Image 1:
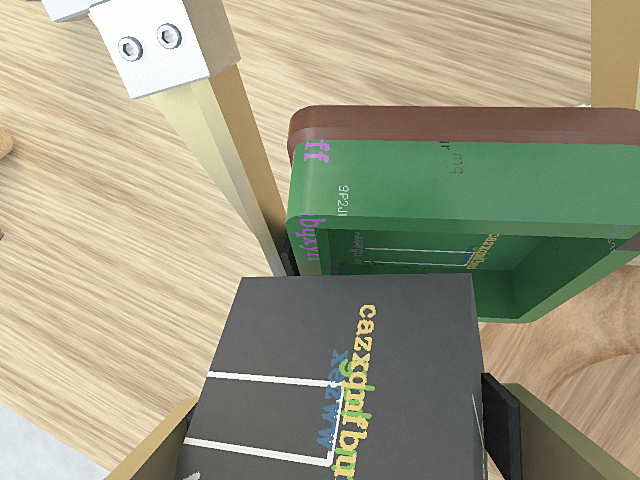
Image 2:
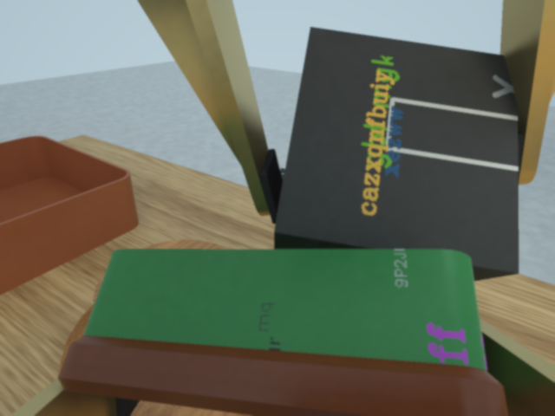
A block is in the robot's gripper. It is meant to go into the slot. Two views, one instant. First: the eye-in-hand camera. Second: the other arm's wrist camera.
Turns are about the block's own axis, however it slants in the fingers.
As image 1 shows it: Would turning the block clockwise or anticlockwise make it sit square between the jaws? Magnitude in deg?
15° clockwise
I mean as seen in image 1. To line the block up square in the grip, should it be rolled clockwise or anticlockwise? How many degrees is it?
15° clockwise
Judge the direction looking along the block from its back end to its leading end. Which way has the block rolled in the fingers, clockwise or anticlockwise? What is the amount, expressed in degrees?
15° anticlockwise
